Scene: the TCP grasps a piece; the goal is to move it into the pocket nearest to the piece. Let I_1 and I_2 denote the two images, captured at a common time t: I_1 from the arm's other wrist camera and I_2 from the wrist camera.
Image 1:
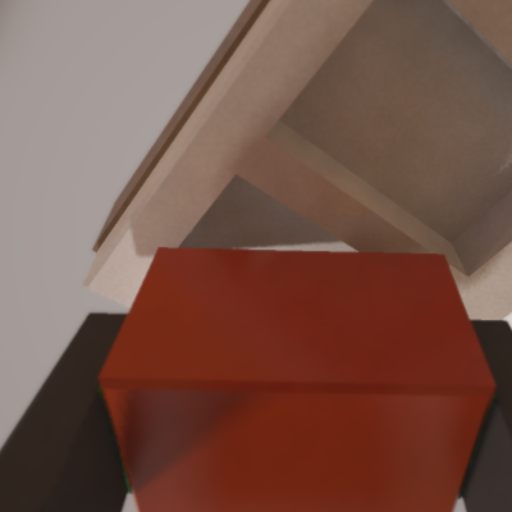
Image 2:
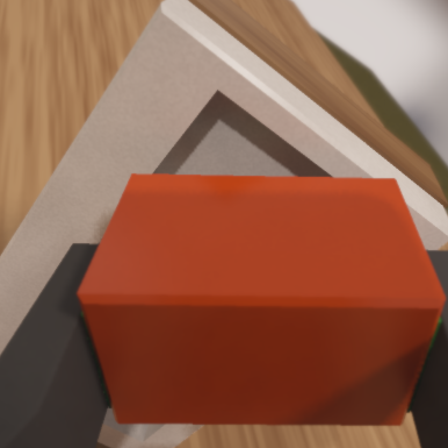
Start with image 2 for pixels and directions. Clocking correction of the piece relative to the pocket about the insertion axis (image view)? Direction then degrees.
CW 37 deg
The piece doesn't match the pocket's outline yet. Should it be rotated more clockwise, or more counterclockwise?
It should be rotated more clockwise.
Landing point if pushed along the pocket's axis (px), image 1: (298, 293)
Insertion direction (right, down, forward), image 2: [0.06, -0.51, 0.86]
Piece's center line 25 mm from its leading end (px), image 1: (297, 433)
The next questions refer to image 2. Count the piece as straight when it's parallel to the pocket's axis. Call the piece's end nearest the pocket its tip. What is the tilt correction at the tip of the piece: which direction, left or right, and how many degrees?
Right, 4°
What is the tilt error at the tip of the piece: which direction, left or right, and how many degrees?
Left, 4°
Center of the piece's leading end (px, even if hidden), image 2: (263, 236)
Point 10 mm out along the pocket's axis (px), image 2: (265, 245)
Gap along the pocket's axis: 6 mm
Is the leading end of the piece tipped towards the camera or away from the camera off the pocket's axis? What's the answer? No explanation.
Towards
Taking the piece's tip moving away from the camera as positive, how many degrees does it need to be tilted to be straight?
2°
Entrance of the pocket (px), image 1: (295, 297)
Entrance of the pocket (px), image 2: (268, 214)
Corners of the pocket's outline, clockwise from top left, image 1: (235, 173), (437, 302), (337, 385), (142, 291)
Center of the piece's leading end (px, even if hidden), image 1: (300, 315)
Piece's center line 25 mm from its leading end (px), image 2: (261, 344)
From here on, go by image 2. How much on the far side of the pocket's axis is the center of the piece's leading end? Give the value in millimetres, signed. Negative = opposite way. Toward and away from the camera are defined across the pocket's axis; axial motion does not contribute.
1
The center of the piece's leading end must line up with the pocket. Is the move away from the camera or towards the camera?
Towards
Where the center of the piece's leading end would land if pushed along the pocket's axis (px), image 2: (265, 218)
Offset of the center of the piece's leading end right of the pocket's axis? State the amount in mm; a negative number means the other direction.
-1
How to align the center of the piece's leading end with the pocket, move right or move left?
Right
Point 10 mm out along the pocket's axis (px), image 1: (297, 334)
